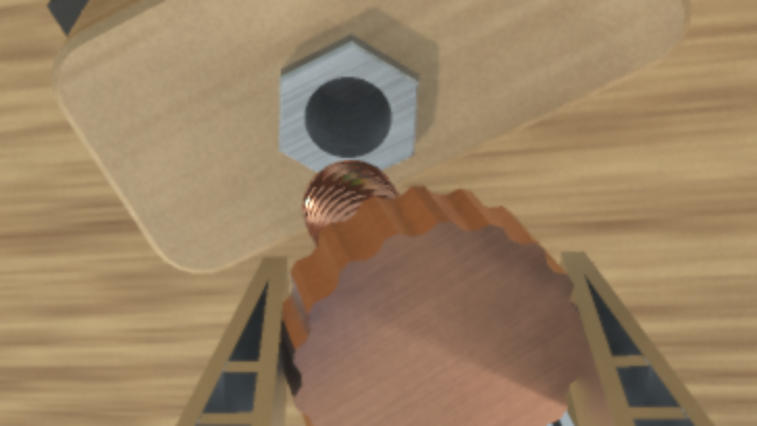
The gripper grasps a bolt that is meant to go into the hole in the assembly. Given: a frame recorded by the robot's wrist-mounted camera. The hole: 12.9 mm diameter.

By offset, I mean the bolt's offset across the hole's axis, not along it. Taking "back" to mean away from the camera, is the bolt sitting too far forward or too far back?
too far forward
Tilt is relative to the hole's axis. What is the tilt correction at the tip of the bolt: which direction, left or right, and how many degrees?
Right, 12.5°
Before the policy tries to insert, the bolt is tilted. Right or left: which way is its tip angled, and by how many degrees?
Left, 12.5 degrees
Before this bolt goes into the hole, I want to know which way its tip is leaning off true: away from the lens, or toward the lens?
Away from the lens
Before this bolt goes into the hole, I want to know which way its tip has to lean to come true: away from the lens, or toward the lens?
Toward the lens
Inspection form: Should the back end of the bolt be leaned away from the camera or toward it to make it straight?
The back end should be leaned 4.4° away from the camera.
